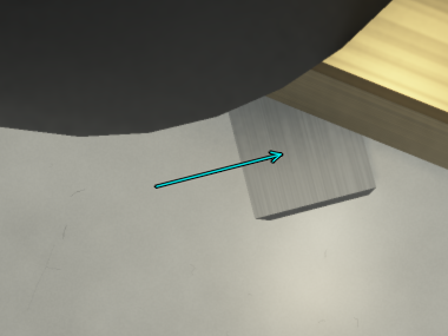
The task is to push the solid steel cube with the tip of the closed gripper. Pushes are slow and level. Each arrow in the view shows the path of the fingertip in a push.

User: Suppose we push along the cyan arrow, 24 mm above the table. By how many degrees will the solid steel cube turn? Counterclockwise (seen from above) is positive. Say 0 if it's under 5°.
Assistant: 0
